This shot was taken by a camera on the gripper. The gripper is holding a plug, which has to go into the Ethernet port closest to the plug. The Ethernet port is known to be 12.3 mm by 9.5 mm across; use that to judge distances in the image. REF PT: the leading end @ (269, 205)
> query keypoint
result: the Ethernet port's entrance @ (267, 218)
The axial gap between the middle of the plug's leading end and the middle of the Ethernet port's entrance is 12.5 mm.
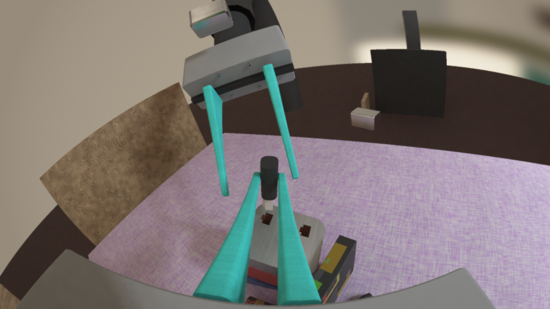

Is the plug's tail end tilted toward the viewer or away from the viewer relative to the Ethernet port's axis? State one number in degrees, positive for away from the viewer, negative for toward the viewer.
1.0
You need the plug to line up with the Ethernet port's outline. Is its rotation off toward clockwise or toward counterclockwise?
It's off toward counterclockwise.
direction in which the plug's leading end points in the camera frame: [-0.02, 0.79, 0.61]
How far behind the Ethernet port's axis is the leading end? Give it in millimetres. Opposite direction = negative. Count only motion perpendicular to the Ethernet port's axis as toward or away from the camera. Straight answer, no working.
7
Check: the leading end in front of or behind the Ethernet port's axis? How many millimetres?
behind, 7 mm
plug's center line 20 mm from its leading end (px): (269, 190)
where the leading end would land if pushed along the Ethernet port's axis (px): (268, 212)
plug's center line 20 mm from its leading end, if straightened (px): (271, 190)
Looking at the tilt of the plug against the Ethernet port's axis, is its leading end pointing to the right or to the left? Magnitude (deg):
right, 5.3°
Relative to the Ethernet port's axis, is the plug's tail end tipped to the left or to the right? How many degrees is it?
left, 5.3°
